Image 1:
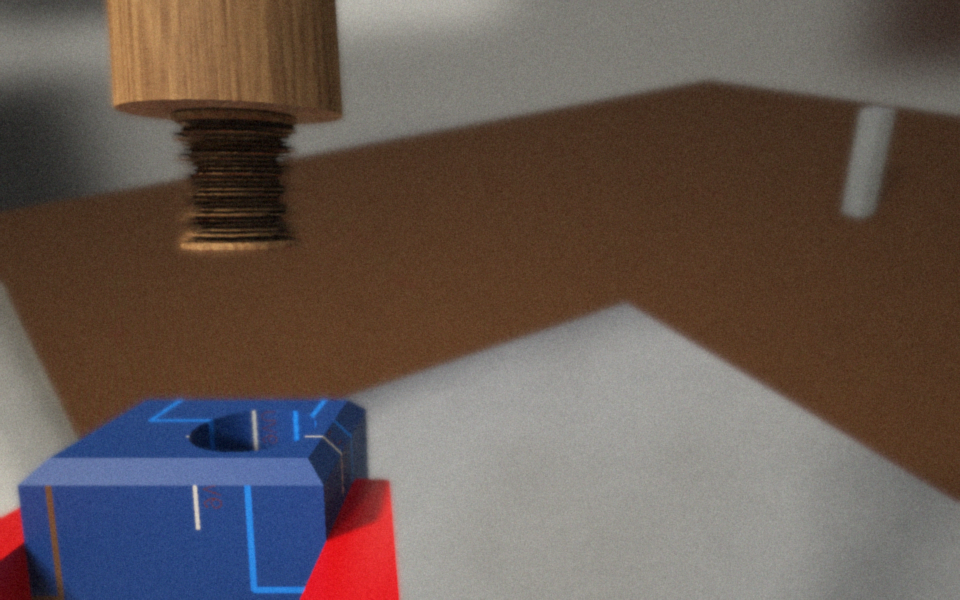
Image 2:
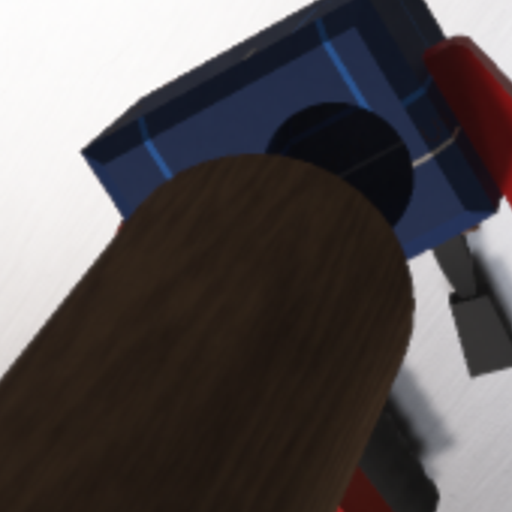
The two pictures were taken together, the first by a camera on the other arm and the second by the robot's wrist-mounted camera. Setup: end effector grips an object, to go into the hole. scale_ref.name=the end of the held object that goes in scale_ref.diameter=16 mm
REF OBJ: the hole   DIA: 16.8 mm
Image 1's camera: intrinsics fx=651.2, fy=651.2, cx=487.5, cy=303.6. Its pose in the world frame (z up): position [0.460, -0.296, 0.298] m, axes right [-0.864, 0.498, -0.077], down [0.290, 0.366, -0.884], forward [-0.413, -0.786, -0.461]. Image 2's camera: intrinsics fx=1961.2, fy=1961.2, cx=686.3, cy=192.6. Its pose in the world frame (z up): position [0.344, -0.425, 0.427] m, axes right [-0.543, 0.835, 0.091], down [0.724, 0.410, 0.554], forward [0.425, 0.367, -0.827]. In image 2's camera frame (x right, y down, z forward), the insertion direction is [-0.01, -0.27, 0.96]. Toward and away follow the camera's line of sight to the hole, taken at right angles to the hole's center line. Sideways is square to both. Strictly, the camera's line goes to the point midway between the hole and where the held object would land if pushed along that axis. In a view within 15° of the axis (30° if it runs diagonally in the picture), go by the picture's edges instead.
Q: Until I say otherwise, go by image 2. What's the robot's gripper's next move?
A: It's lined up and straight, so guide it straight in.
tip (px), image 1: (243, 248)
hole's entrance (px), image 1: (254, 428)
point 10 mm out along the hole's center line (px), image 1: (250, 359)
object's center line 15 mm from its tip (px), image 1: (236, 133)
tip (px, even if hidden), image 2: (296, 243)
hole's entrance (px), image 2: (338, 175)
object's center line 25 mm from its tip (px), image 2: (244, 330)
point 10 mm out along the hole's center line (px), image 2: (323, 200)
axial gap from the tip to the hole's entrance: 25.3 mm
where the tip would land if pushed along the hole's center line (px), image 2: (338, 175)
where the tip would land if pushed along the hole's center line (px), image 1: (254, 428)
